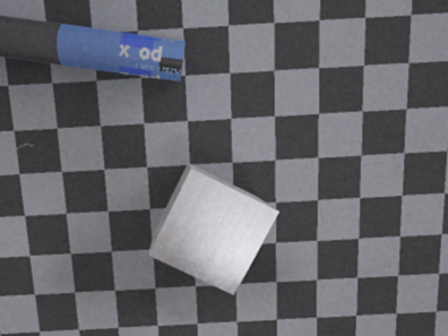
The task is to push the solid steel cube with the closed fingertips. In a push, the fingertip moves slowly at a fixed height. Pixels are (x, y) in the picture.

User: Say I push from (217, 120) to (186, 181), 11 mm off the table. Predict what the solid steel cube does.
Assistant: It slides, and turns counterclockwise by about 25° (seen from above).
